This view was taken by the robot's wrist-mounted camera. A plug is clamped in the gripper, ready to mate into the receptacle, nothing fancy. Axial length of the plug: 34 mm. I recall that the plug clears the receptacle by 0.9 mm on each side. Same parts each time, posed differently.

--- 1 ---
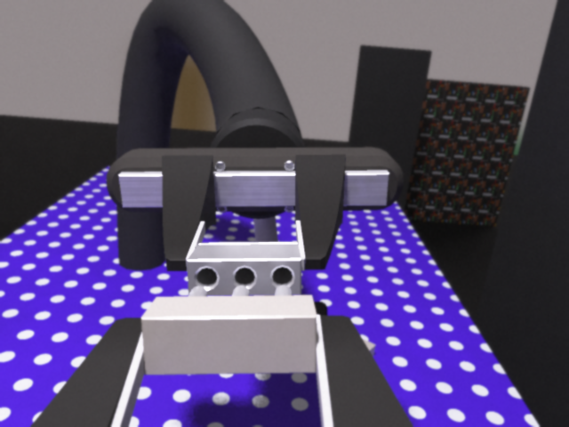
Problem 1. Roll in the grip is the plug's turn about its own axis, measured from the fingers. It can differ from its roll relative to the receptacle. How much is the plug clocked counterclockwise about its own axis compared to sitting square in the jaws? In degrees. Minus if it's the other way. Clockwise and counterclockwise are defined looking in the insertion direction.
0.0

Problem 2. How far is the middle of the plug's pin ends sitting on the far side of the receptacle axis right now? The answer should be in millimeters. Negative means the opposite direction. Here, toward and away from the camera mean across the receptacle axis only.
0.0

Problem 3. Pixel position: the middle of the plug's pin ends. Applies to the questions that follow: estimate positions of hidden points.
(241, 293)

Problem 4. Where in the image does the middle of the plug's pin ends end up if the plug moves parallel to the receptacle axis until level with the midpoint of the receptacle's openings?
(244, 277)

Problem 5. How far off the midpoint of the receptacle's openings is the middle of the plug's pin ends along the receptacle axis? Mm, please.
15.0 mm

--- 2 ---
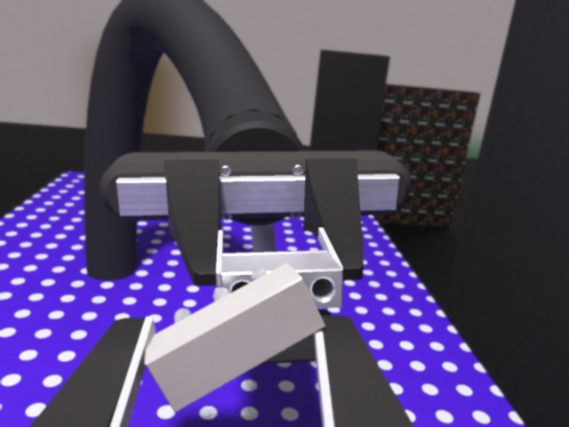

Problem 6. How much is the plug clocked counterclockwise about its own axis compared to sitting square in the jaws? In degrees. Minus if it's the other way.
25.3

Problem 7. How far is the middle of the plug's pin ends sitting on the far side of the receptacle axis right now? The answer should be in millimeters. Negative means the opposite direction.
-2.8

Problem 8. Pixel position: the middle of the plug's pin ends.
(221, 295)

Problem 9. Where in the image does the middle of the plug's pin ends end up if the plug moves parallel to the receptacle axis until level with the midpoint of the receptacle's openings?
(221, 291)

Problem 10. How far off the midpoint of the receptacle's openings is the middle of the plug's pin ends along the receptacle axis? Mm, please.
3.3 mm

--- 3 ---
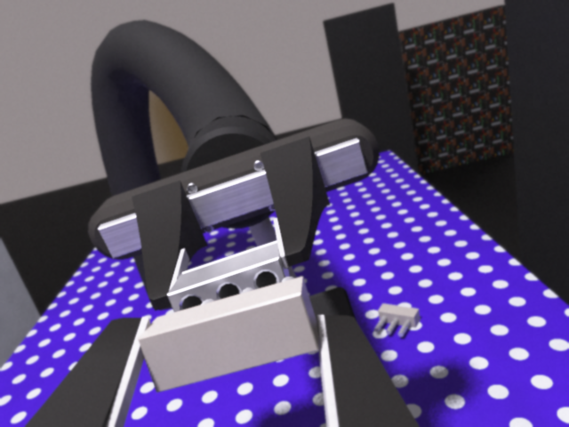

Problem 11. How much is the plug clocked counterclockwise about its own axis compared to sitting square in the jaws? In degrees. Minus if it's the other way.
16.8

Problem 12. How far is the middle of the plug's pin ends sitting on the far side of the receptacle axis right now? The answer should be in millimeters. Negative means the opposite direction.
-4.2

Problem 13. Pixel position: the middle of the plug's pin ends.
(249, 295)

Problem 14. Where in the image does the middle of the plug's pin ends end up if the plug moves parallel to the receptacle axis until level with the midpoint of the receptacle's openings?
(251, 285)

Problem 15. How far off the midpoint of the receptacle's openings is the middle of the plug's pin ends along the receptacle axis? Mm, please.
9.4 mm

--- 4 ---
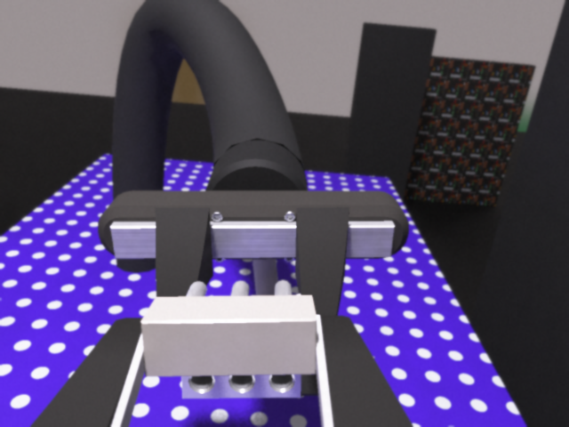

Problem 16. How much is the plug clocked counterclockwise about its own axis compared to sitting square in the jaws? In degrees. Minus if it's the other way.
0.0

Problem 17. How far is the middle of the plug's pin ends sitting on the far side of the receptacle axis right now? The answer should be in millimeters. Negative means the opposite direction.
-29.0

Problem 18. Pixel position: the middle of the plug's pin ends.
(240, 288)

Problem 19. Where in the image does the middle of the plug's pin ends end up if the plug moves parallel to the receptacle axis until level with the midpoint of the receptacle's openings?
(240, 288)

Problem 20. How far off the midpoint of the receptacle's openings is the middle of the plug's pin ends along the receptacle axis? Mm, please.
0.2 mm

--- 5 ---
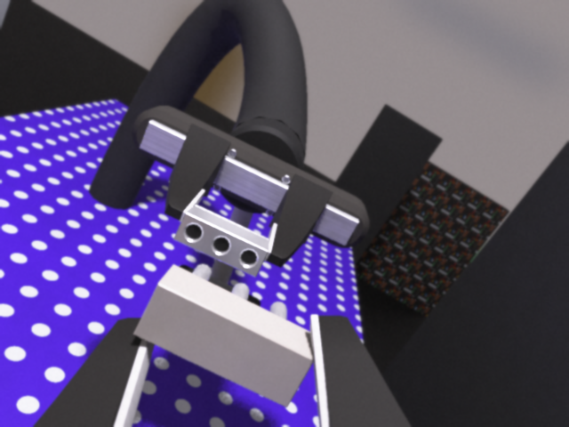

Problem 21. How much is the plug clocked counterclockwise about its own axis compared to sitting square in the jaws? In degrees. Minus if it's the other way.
-27.7

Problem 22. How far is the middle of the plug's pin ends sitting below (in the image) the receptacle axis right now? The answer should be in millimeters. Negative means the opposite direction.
2.0

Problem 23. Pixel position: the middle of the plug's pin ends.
(240, 291)

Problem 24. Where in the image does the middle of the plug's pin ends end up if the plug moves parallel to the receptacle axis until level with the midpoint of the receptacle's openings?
(249, 250)

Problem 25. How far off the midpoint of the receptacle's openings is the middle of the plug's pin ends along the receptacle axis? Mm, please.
Unclear when looking along the axis: roughly 41 to 61 mm. A side view would settle it.
